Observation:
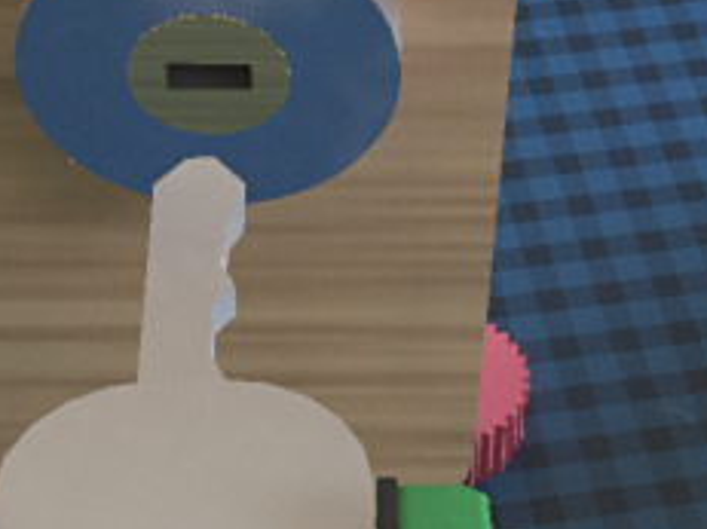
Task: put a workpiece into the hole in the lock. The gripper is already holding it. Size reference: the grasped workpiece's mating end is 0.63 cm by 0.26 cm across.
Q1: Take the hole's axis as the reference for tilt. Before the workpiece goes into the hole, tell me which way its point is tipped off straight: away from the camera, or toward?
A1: Away
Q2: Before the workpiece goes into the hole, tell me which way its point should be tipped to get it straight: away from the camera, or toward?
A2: Toward
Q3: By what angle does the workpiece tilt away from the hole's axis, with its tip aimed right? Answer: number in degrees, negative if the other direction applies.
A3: -1
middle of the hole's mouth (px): (208, 76)
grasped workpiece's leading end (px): (202, 172)
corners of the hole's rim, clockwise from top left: (163, 62), (251, 63), (252, 90), (166, 89)
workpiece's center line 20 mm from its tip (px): (192, 364)
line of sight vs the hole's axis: 44°
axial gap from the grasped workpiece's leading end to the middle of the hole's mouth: 10.8 mm
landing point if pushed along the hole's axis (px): (209, 66)
